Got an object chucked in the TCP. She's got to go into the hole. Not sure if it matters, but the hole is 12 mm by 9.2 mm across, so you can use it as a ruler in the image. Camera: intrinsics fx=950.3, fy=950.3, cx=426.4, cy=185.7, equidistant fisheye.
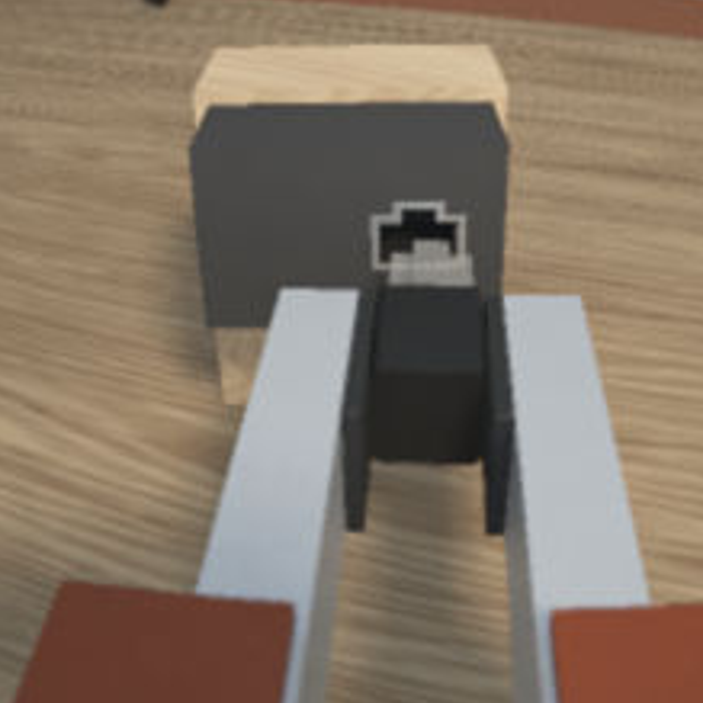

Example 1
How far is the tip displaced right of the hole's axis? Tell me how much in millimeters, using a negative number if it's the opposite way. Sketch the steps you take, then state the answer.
Tip at (431, 273), hole at (418, 242)
Gap along the axis ≈ 6.6 mm
Pushed straight in, it lands at (428, 252)
Its miss has a component of 8.4 px right
Scale that way ≈ 6.54 px/mm
Offset = 8.4 / 6.54 = 1.3 mm
Answer: 1.3

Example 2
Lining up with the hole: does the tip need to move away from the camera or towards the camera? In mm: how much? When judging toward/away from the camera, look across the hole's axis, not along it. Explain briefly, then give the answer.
Tip at (431, 273), hole at (418, 242)
Gap along the axis ≈ 6.6 mm
Pushed straight in, it lands at (428, 252)
Its miss has a component of 11.6 px away from the camera
Scale that way ≈ 5.78 px/mm
Offset = 11.6 / 5.78 = 2.0 mm
Answer: 2.0 mm towards
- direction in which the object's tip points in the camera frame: [0.02, -0.41, 0.91]
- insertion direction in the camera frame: [-0.06, -0.40, 0.91]
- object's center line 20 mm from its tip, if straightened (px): (441, 349)
